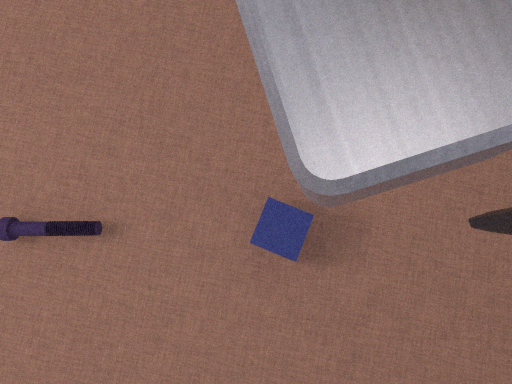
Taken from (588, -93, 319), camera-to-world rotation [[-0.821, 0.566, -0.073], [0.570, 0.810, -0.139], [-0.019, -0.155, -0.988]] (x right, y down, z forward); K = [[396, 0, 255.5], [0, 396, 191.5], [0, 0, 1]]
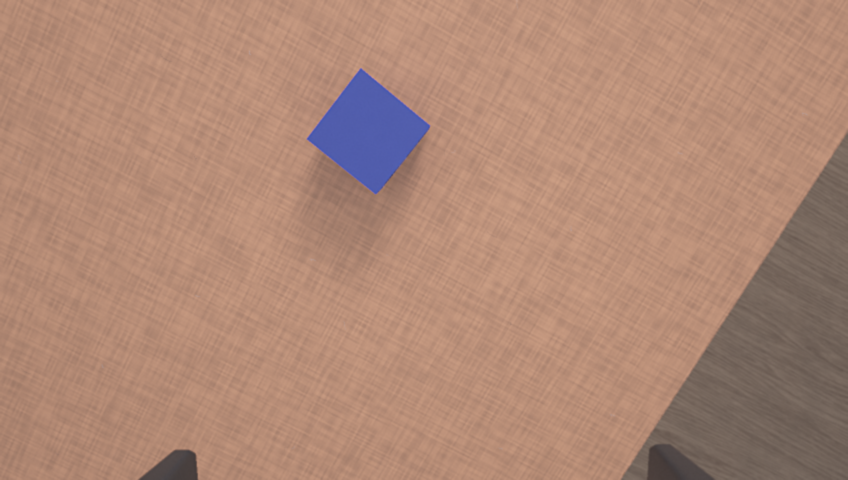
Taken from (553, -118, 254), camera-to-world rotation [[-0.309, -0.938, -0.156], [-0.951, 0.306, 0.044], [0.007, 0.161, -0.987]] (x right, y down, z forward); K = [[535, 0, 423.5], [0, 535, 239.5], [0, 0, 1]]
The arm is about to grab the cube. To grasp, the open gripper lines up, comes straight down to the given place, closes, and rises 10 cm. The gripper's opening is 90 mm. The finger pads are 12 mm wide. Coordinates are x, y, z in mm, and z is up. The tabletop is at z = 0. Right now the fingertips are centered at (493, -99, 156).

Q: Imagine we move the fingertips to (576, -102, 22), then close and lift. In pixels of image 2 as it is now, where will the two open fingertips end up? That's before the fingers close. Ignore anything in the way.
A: (260, 111) and (473, 109)

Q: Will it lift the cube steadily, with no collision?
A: No.

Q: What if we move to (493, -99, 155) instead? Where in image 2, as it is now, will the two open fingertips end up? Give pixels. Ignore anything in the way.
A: (199, 470) and (645, 465)

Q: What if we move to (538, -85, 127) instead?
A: (124, 256) and (496, 253)

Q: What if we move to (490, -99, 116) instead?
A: (261, 395) and (589, 391)

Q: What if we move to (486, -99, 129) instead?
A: (251, 432) and (609, 428)

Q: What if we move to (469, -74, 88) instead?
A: (239, 436) and (508, 433)

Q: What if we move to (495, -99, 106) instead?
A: (265, 364) and (574, 361)

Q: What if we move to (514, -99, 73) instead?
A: (272, 277) and (532, 274)
